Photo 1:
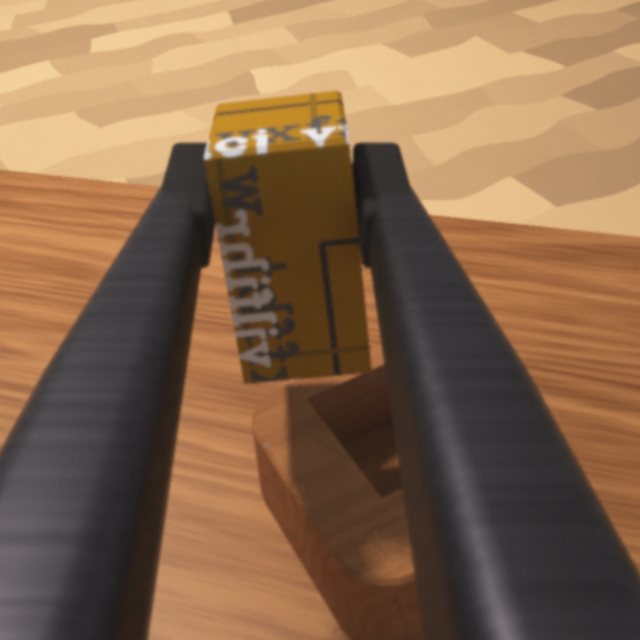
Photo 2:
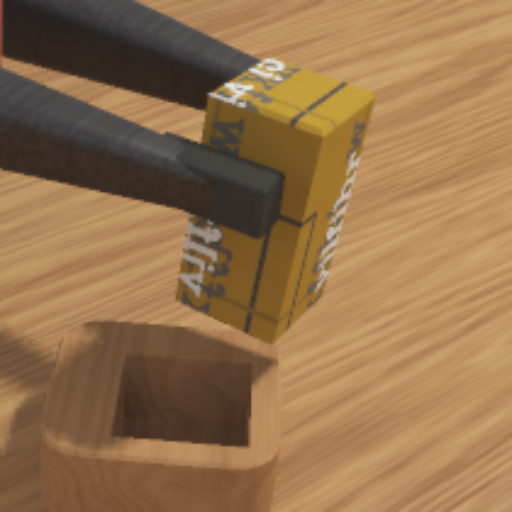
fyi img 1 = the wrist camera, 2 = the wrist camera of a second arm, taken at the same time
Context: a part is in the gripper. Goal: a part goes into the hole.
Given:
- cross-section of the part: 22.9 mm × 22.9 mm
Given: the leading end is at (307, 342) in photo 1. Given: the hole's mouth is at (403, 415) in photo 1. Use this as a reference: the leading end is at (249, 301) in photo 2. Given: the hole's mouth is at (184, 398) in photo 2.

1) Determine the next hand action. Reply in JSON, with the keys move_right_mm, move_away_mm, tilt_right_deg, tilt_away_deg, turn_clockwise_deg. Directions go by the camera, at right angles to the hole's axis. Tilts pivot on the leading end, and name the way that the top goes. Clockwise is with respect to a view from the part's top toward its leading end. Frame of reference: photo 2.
{"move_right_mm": -11.7, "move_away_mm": -13.8, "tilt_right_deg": -5, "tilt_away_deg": 0, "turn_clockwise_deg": -27}
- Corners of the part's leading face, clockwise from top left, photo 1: (254, 315), (358, 305), (366, 373), (249, 384)
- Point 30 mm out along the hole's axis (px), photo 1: (401, 293)
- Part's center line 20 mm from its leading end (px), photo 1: (295, 252)
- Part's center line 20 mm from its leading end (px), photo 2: (267, 217)
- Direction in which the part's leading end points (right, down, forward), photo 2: [-0.10, 0.74, 0.66]
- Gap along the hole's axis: 16.4 mm
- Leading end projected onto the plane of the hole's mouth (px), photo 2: (242, 363)
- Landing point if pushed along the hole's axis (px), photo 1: (312, 404)
